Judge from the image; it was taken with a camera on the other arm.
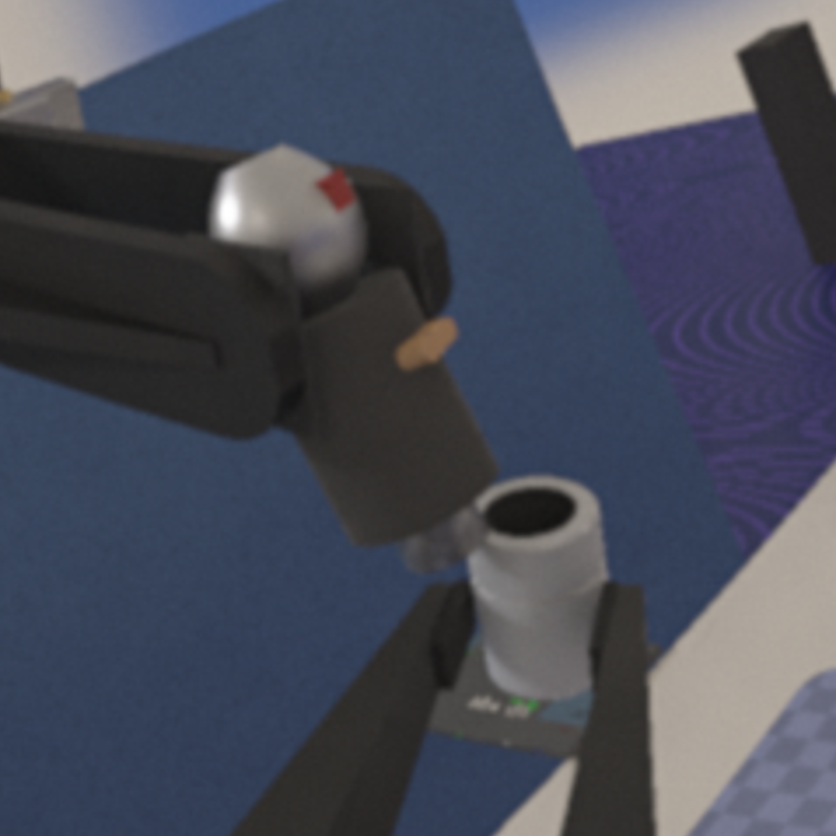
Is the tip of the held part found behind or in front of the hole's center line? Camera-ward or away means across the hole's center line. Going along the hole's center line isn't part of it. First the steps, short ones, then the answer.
Tip at (450, 550), hole at (529, 511)
Gap along the axis ≈ 2.0 mm
Pushed straight in, it lands at (452, 564)
Its miss has a component of 41.1 px toward the viewer
Scale that way ≈ 4.63 px/mm
Offset = 41.1 / 4.63 = 8.9 mm
Answer: In front
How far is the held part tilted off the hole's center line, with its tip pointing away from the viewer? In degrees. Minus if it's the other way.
-12
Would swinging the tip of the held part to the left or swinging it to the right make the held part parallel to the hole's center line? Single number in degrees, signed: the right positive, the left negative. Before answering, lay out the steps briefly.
Tip at (450, 550)
30 mm back along its center line: (328, 318)
If it were straight, that would be at (409, 312)
The difference has a component of 84.9 px to the left
At about 9.3 px/mm, that's 84.9 / 9.3 = 9.1 mm
Its rear end leans asin(9.1 / 30) = 18° that way, so its tip points to the right
Answer: -18
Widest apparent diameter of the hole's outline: 94 px
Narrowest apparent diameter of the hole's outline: 50 px
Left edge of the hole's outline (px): (483, 518)
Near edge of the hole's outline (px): (535, 536)
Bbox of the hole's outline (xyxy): [483, 486, 576, 537]
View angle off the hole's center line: 57 degrees
